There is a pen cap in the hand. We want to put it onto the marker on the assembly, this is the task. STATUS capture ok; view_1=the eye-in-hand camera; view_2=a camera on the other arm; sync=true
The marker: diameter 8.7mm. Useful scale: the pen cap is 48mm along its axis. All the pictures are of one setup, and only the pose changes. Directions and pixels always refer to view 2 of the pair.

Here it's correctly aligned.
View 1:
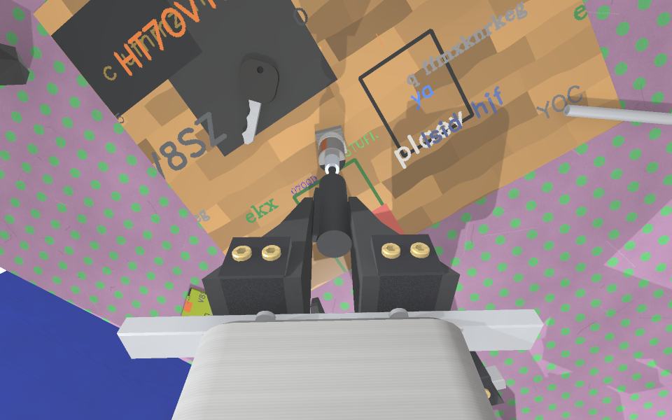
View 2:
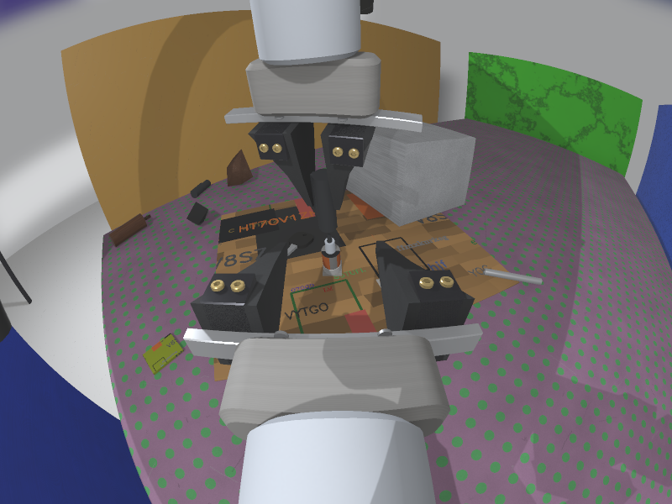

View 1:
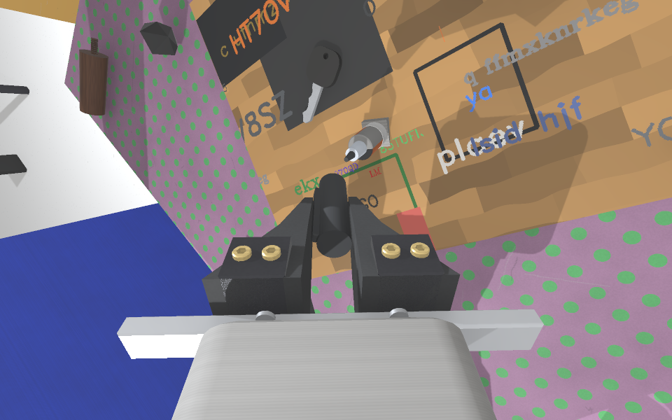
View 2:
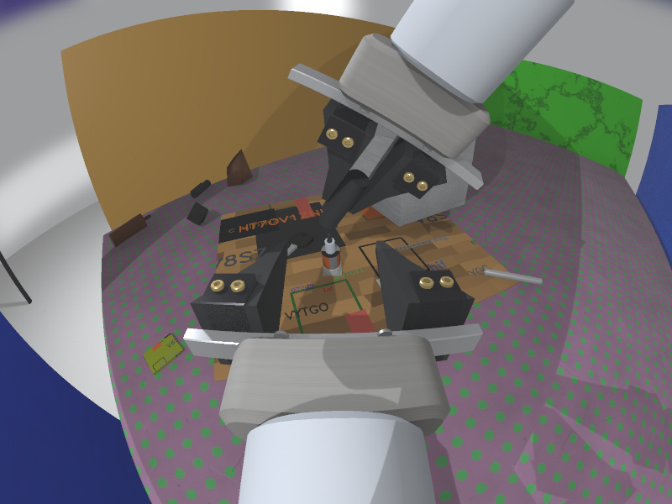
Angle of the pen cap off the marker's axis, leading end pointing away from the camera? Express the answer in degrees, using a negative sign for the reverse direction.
10.7
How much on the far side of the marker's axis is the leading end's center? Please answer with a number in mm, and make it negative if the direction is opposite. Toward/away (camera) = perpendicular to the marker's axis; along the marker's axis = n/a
-5.8
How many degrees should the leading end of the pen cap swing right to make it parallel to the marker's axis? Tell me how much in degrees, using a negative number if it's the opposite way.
25.7
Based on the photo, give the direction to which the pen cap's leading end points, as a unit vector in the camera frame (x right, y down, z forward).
[-0.40, 0.45, 0.80]
